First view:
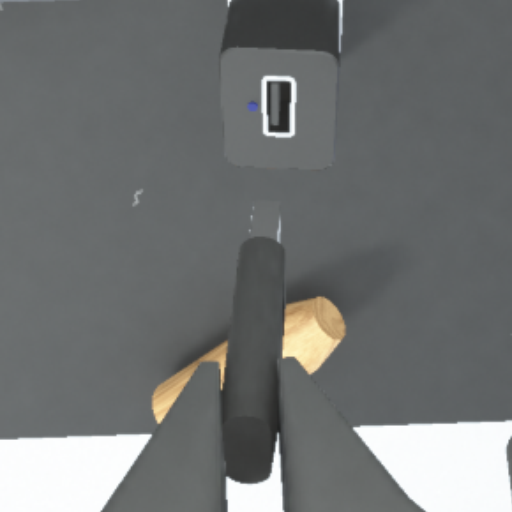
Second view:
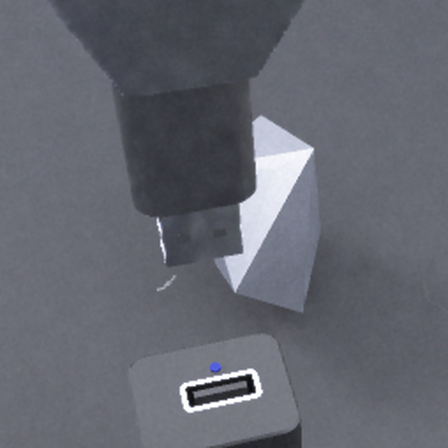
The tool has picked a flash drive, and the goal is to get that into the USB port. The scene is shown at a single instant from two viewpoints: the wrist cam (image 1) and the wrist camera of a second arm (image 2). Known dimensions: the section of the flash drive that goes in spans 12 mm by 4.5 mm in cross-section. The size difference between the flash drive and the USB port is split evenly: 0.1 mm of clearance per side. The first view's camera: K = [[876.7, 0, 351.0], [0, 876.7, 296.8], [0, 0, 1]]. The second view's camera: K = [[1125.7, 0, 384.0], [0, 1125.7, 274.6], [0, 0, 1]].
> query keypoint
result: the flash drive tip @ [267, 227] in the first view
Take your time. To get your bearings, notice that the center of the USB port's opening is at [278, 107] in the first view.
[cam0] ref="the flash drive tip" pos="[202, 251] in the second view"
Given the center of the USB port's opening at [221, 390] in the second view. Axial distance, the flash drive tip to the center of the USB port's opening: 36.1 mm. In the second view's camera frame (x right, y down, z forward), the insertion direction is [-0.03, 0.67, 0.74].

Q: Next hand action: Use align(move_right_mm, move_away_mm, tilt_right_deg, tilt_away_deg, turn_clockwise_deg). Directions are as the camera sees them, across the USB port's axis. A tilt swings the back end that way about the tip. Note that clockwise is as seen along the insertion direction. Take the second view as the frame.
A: align(0.0, 0.0, 0, 0, 0)

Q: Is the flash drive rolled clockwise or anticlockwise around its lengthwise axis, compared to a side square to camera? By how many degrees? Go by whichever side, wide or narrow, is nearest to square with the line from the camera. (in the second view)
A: 5 degrees anticlockwise
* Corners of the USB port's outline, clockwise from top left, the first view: [266, 79], [290, 80], [290, 133], [267, 132]
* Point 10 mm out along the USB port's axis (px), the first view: [276, 136]
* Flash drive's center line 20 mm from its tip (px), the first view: [259, 312]
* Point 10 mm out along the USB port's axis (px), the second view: [216, 355]
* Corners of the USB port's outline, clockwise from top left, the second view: [184, 387], [251, 373], [257, 393], [189, 408]
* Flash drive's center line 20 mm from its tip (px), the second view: [190, 154]
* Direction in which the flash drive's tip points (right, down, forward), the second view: [-0.03, 0.67, 0.74]
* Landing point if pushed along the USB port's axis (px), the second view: [220, 390]
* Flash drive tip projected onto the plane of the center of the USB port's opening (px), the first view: [279, 107]

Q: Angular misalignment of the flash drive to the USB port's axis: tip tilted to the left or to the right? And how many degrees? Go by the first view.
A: 0 degrees
